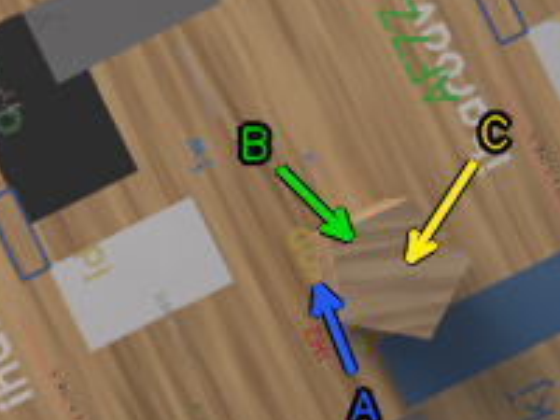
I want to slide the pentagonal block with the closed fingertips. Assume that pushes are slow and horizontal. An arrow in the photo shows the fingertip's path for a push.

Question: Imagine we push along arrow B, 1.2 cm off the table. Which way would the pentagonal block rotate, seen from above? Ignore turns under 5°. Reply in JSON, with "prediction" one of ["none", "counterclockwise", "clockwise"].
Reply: {"prediction": "none"}
